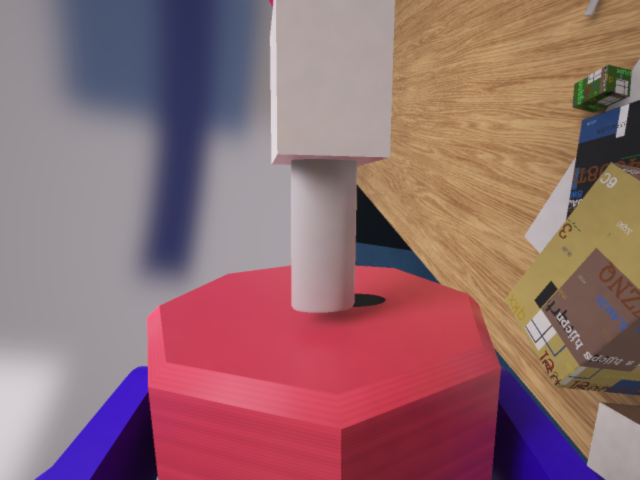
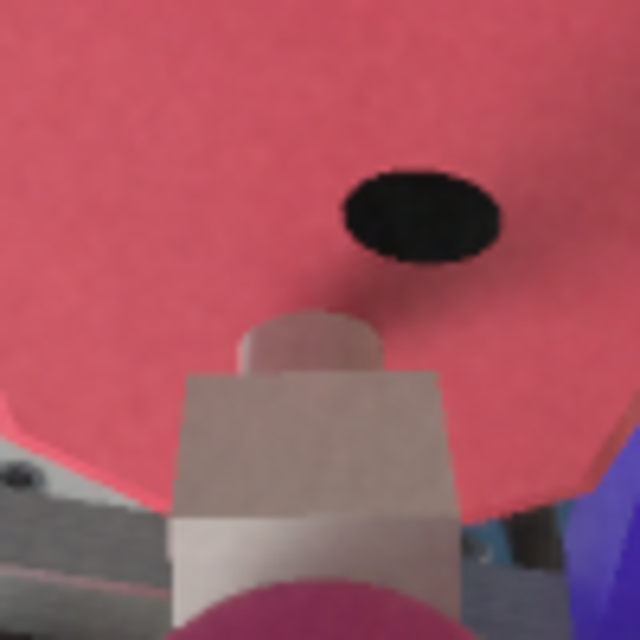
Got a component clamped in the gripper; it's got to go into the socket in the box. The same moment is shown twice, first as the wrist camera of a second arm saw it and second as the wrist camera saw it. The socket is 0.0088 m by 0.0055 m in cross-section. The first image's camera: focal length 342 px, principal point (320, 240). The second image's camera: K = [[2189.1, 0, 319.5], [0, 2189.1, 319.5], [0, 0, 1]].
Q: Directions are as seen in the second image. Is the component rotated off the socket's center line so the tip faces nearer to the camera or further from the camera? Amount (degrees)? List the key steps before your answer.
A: If it were straight, the component would be seen about 24° from end-on
It's seen about 21° from end-on
Its back end leans 24 - 21 = 3° nearer to the camera, so its tip points further from the camera
Final answer: further, 3 deg
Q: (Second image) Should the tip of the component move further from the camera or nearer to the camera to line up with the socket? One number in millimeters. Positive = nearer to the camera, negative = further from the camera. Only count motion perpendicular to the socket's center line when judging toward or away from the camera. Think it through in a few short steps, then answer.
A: The second image: tip at (311, 347), socket at (422, 217)
The first image: tip at (323, 306), socket at (355, 299)
Let g be the gap along the axis, d the offset away from the second image's camera, and s the offset to the right in the second image
s ≈ -6.0 mm
In the second image it looks 6.5 mm out along the axis: 0.35 g + 0.93 d + 0.07 s = 6.5
In the first image it looks -0.9 mm out along the axis: 0.94 g - 0.33 d + 0.1 s = -0.9
Solving: g = 2.0 mm, d = 6.7 mm
Final answer: +6.7
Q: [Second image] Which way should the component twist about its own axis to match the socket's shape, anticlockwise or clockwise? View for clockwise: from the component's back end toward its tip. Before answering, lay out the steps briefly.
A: Across its tip, its midline runs from (241, 348) to (381, 345)
Matched to the socket, that would run from (241, 341) to (380, 353)
So it's rolled about 7° anticlockwise
Final answer: clockwise
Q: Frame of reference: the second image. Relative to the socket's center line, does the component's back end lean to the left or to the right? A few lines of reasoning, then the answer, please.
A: Tip at (311, 347)
30 mm back along its center line: (316, 610)
If it were straight, that would be at (296, 637)
The difference has a component of 20.5 px to the right
At about 24.11 px/mm, that's 20.5 / 24.11 = 0.9 mm
Its back end leans asin(0.9 / 30) = 2° that way, so its tip points to the left
Final answer: right
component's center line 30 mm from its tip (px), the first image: (325, 42)
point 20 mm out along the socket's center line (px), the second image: (433, 371)
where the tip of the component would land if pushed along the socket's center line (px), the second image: (312, 332)
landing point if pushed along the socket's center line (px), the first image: (323, 322)
